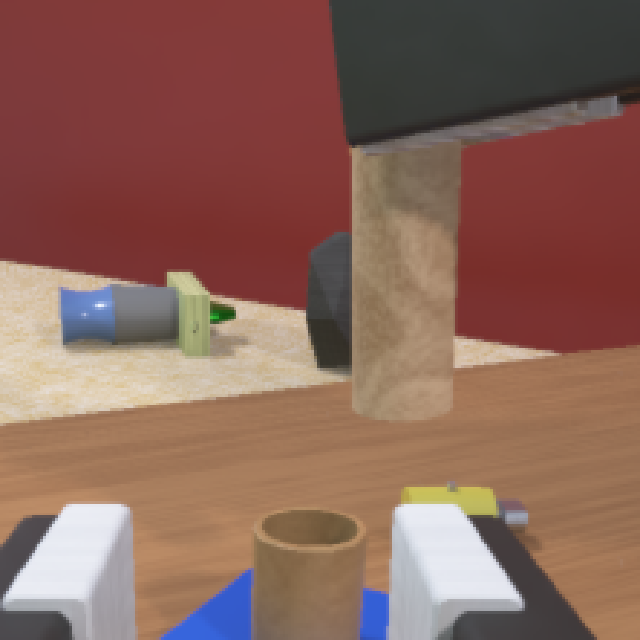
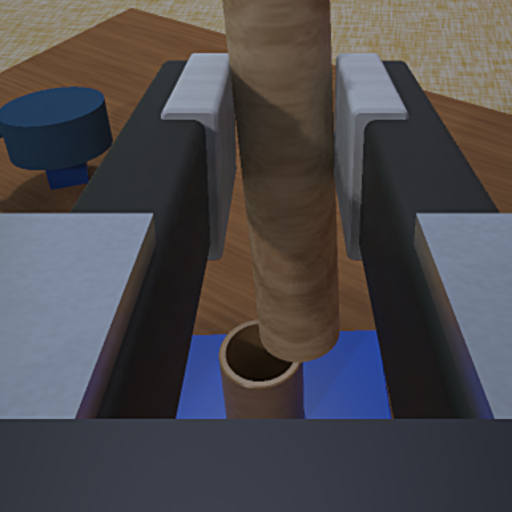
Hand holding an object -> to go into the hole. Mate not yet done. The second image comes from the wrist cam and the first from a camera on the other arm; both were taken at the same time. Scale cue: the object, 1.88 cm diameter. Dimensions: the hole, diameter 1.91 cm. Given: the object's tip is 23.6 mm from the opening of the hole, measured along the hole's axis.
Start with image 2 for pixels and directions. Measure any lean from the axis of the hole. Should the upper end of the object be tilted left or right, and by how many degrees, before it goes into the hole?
Right, 2 degrees

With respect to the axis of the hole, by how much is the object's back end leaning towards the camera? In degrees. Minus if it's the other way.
-3

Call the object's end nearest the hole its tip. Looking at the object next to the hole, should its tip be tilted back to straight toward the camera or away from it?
Its tip should be tilted back away from the camera.

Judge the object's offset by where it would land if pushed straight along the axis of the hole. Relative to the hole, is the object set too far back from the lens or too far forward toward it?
Too far forward toward the lens, 13 mm.

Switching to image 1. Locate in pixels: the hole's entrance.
(310, 527)

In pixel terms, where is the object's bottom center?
(401, 406)

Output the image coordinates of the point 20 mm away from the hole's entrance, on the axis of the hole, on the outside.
(315, 427)

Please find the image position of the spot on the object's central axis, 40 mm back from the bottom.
(405, 178)

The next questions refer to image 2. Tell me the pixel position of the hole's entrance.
(260, 351)

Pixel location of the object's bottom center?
(299, 330)

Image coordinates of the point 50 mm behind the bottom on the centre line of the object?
(286, 149)

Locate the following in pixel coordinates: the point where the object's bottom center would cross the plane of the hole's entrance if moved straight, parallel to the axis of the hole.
(301, 392)

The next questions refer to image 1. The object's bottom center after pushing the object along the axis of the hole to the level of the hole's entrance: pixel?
(391, 522)
